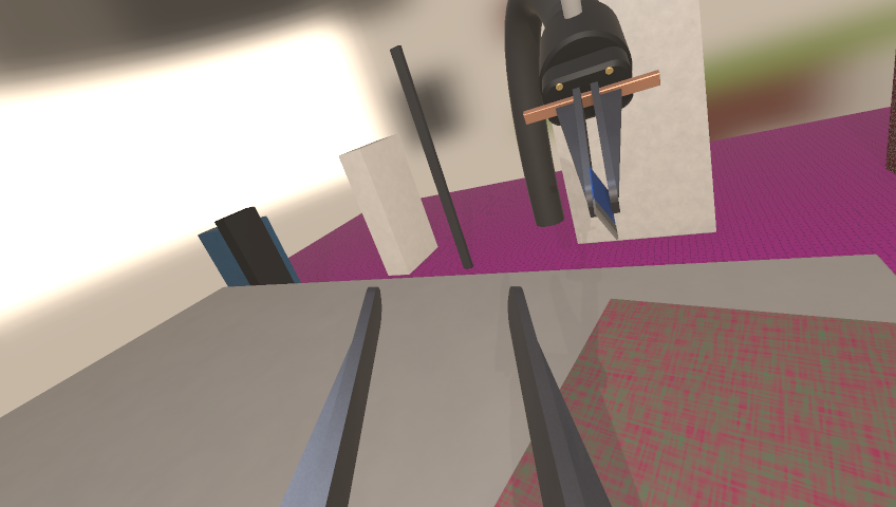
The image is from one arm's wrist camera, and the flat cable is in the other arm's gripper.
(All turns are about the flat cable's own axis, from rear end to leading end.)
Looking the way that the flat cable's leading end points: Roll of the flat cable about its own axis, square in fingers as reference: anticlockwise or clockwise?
Clockwise

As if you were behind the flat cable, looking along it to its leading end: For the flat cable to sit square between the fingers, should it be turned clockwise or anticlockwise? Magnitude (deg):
20° anticlockwise

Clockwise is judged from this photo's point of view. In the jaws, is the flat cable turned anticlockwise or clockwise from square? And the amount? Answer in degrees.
20° anticlockwise
